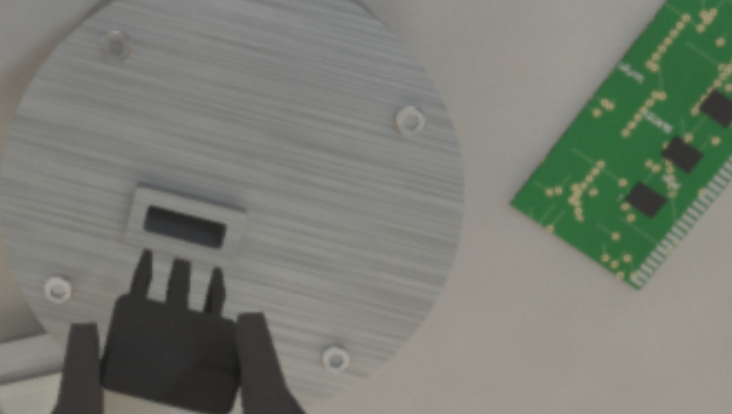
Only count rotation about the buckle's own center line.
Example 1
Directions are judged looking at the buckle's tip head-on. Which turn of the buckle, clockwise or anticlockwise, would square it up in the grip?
clockwise
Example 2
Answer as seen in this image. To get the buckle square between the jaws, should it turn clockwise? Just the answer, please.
no
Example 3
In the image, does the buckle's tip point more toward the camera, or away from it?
away
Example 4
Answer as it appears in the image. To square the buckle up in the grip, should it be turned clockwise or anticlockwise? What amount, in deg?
anticlockwise, 17°
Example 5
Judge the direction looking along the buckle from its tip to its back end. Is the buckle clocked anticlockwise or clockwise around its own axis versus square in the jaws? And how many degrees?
anticlockwise, 17°
